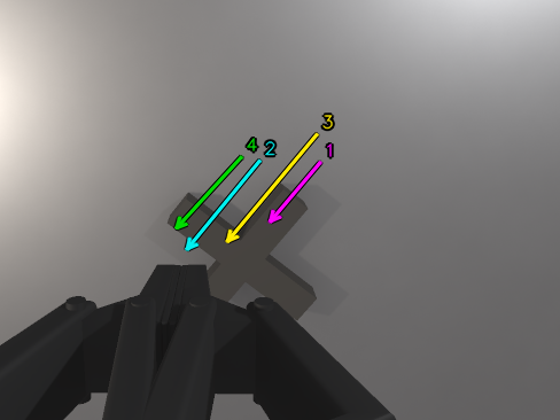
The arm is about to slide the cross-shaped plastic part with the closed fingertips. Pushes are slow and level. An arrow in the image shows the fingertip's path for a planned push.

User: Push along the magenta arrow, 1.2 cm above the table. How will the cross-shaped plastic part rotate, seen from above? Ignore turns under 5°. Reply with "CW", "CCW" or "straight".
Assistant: straight
